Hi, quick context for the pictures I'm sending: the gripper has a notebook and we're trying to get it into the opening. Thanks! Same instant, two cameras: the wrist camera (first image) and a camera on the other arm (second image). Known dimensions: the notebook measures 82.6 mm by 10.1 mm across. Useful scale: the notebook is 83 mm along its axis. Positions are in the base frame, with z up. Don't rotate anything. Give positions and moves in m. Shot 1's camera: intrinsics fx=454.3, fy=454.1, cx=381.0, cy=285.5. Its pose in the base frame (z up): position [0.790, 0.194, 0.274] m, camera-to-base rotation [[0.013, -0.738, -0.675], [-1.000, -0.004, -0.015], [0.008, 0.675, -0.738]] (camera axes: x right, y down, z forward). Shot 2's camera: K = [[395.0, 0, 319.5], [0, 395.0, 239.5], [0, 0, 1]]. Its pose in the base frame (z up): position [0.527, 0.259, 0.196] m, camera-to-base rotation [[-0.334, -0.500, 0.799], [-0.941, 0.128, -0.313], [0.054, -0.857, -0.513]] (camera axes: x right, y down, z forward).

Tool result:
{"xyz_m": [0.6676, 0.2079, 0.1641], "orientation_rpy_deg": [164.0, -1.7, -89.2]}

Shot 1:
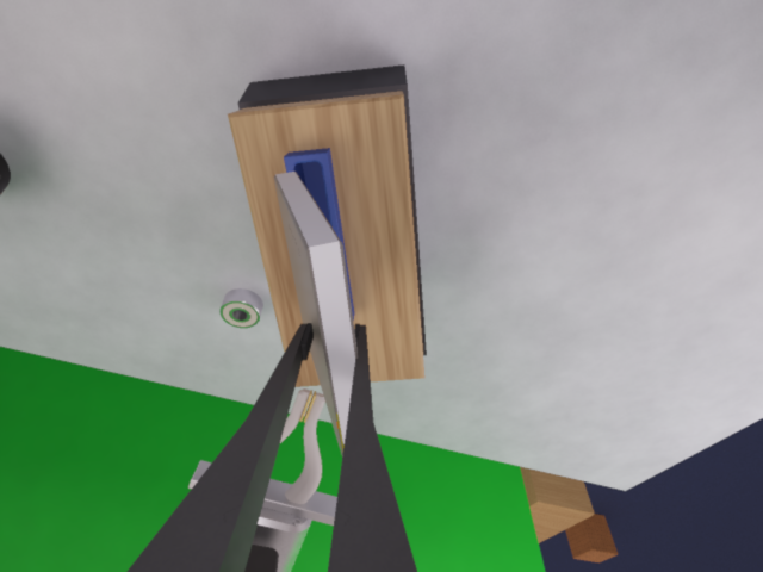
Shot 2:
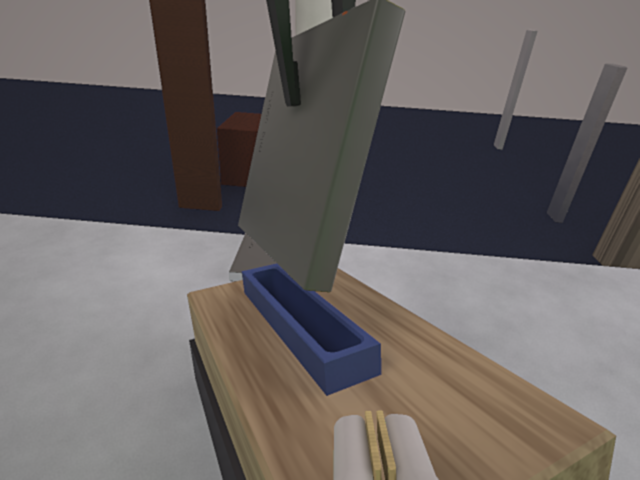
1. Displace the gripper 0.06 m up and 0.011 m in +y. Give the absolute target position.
[0.6676, 0.2189, 0.2241]
